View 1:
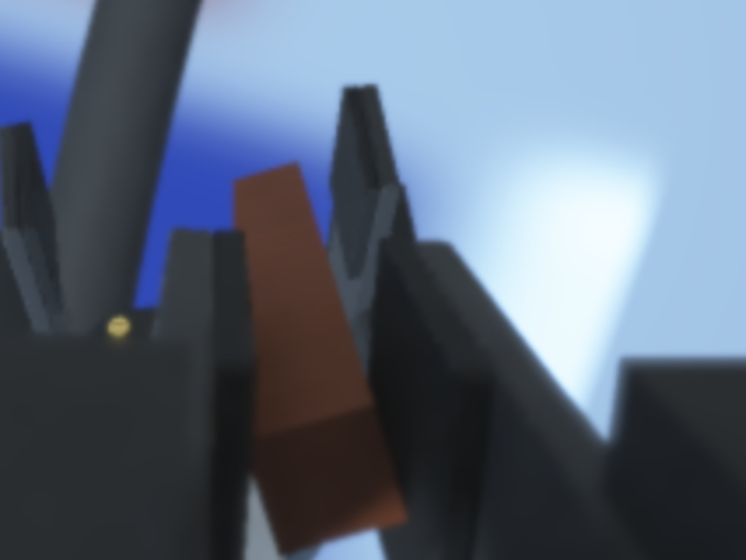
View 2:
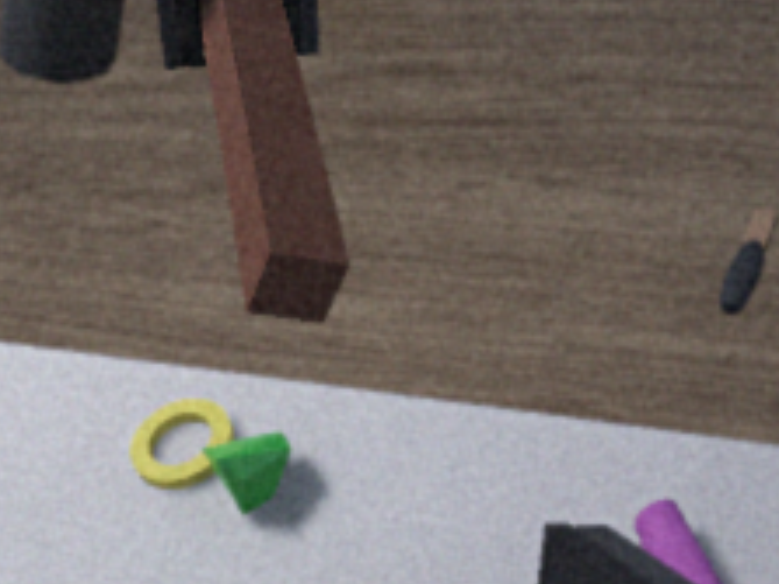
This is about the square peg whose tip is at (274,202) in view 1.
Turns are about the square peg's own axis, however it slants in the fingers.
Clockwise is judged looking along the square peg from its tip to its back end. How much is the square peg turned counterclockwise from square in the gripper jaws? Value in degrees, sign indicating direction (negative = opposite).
-20
